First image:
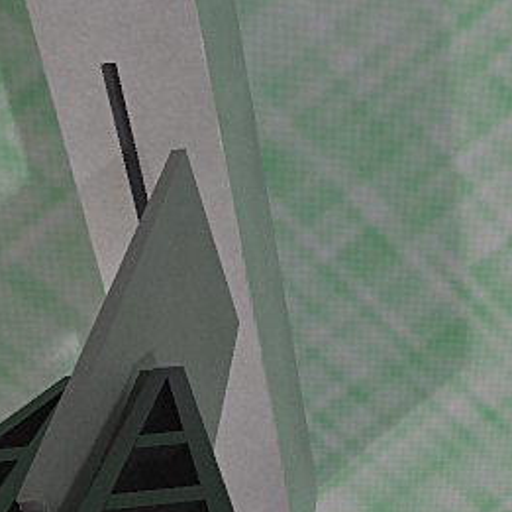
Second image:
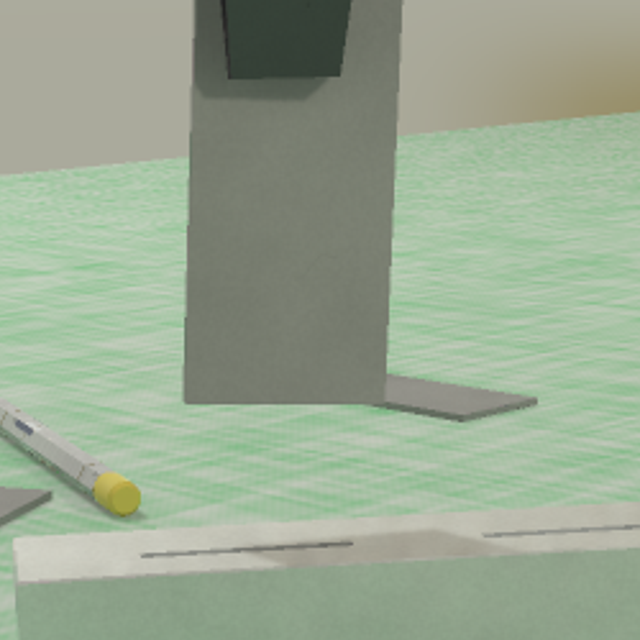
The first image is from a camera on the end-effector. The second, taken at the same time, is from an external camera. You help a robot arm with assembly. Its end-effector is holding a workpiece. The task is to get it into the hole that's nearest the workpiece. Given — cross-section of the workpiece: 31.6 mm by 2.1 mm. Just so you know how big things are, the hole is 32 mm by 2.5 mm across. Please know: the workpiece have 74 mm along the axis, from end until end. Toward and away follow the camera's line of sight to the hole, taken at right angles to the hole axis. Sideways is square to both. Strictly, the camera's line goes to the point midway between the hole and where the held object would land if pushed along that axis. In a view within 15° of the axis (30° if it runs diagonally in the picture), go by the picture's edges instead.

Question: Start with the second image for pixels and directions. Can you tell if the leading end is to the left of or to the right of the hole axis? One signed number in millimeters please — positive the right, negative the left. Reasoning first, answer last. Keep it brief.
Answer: Leading end at (284, 403), hole at (247, 549)
Gap along the axis ≈ 19.0 mm
Pushed straight in, it lands at (287, 522)
Its miss has a component of 40.4 px to the right
Scale that way ≈ 6.54 px/mm
Offset = 40.4 / 6.54 = 6.2 mm
Answer: 6.2
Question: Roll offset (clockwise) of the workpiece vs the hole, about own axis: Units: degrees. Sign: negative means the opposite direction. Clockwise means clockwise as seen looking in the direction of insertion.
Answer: -4
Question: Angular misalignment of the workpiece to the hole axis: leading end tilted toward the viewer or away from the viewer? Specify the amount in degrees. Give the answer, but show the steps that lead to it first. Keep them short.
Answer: If it were straight, the workpiece would be seen about 79° from end-on
It's seen about 81° from end-on
Its rear end leans 81 - 79 = 2° away from the viewer, so its leading end points toward the viewer
Answer: 2° toward
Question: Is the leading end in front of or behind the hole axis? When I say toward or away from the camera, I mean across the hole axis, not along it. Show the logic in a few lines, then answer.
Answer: The second image: leading end at (284, 403), hole at (247, 549)
The first image: leading end at (207, 240), hole at (130, 156)
Let g be the gap along the axis, d the offset away from the second image's camera, and s the offset to the right in the second image
s ≈ 6.2 mm
In the second image it looks 22.4 mm out along the axis: 0.96 g + 0.26 d = 22.4
In the first image it looks 16.2 mm across the axis (right is positive): 0.82 d + 0.58 s = 16.2
Solving: g = 19.2 mm, d = 15.4 mm
Answer: behind
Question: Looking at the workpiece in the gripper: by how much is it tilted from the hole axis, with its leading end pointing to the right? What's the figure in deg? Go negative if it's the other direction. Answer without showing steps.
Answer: -3
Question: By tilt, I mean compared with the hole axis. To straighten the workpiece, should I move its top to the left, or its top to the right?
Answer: Top to the left
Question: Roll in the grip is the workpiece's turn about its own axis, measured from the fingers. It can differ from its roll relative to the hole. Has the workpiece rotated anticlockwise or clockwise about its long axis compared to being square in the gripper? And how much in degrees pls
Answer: 4° anticlockwise
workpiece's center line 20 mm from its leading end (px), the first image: (187, 308)
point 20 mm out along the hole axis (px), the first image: (97, 201)
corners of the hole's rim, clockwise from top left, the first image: (100, 63), (115, 62), (157, 241), (143, 242)
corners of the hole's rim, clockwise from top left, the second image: (139, 553), (351, 541), (354, 545), (141, 558)
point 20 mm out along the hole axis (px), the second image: (243, 418)
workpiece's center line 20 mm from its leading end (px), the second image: (289, 274)
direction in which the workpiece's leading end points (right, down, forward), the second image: [-0.03, 0.99, 0.17]
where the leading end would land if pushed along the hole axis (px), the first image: (226, 195)
